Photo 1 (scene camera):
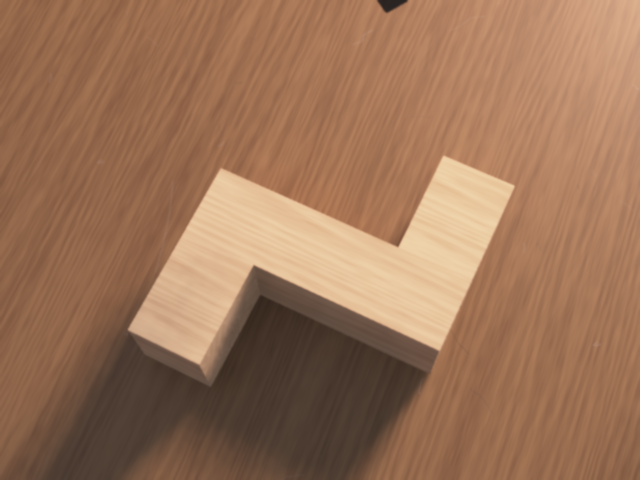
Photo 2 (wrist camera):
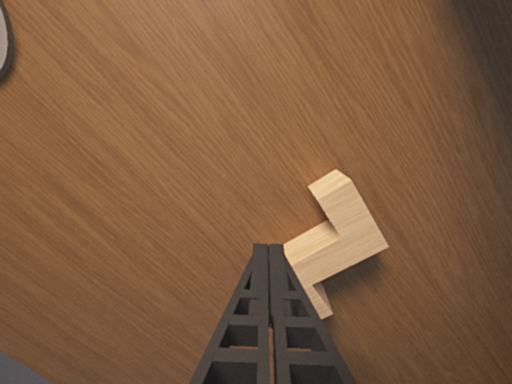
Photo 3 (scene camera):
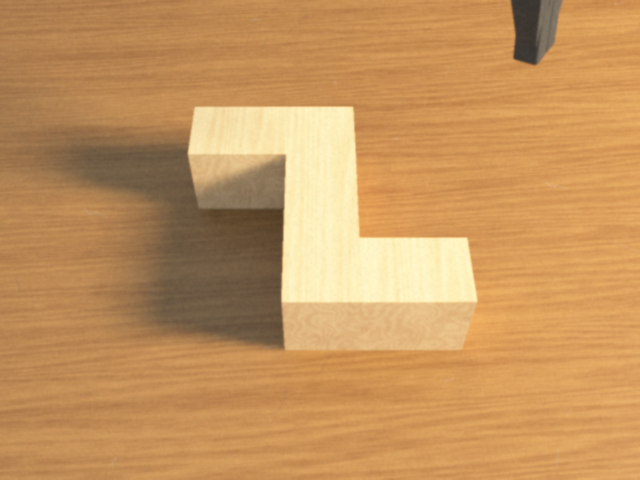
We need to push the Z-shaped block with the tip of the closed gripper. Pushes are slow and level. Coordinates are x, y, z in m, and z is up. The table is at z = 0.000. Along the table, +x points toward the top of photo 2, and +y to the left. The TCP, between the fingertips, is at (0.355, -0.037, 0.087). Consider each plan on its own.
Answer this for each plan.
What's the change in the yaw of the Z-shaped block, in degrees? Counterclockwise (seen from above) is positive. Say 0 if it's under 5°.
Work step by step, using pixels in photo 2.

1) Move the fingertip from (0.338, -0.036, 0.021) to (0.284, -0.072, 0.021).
Center of mass: (320, 250)
Path: (264, 220) to (305, 275)
Looking along the push, its line passes 0.023 m right of the center of mass.
Pushing on the right turns it counterclockwise.
Answer: 29

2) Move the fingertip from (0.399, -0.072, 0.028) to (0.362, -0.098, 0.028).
Center of mass: (320, 250)
Path: (320, 142) to (350, 195)
Looking along the push, its line passes 0.042 m left of the center of mass.
Pushing on the left turns it clockwise.
Answer: -10

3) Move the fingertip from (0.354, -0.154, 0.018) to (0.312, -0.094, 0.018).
Center of mass: (320, 250)
Path: (417, 202) to (332, 246)
The line of the push goes through the center of mass.
That leaves almost no lever to turn it.
Answer: 0
